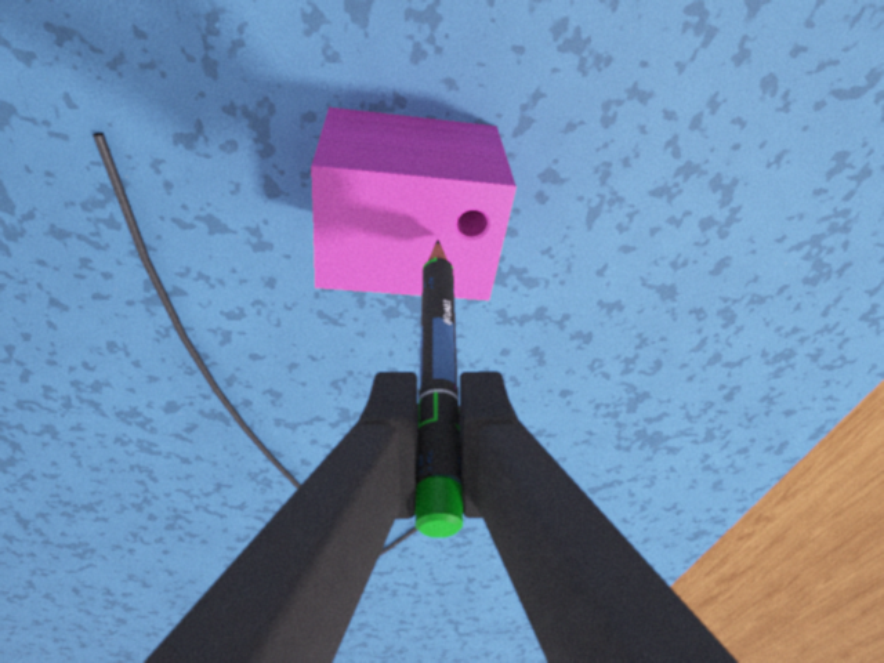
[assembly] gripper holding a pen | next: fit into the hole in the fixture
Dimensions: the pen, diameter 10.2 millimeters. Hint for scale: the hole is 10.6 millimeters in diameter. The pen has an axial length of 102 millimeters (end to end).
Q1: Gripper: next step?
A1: Tilt the pen's back end 3° right and 3° closer to the camera, pivoting on its leading end. Move the pen 12.3 mm right and 2.4 mm closer to the camera. Then push it straight in.
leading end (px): (437, 240)
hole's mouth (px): (472, 225)
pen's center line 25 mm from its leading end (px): (438, 288)
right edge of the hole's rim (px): (487, 222)
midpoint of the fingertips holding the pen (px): (438, 415)
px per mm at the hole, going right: 2.9
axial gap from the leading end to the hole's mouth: 3.1 mm
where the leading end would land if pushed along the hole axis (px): (437, 235)
